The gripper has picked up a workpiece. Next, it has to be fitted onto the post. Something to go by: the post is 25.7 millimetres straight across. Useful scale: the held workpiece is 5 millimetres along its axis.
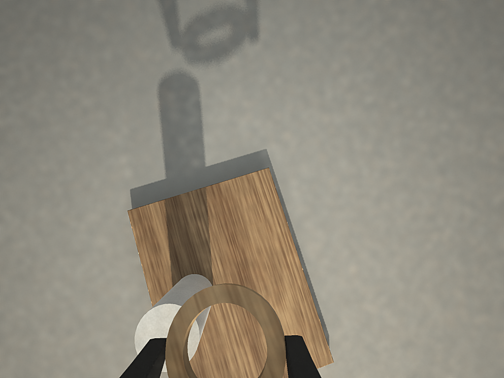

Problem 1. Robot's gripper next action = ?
Tilt the workpiece's rear end 11.6 degrees right and 5.2 degrees farther from the camera, pivoting on its leading end. Shift the workpiece 22 mm left and 11 mm farther from the camera. Then slide it straight on.
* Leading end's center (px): (227,345)
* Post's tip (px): (167,337)
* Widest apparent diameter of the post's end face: 69 px
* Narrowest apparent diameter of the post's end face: 63 px
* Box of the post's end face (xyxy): [134, 303, 199, 371]
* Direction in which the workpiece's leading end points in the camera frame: [0.11, 0.28, 0.95]
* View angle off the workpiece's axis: 18.6 degrees
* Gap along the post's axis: 14 mm
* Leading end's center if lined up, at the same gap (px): (156,355)
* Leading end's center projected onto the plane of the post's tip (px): (228,328)
